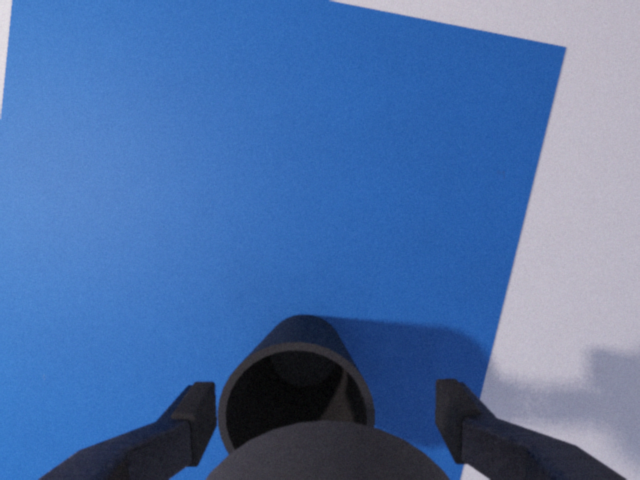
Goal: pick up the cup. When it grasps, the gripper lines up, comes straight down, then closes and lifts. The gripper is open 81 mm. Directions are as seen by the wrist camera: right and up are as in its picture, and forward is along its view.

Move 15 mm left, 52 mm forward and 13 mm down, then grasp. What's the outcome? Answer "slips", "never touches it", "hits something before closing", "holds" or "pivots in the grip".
holds
